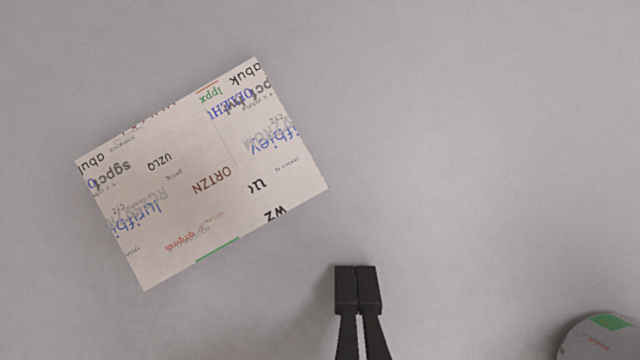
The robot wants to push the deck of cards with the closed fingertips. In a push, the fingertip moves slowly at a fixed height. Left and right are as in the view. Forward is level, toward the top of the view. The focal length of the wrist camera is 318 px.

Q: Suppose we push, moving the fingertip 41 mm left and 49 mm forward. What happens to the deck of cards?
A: It slides, and turns counterclockwise by about 15° (seen from above).

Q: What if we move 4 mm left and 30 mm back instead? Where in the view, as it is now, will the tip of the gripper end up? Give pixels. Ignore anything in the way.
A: (346, 332)
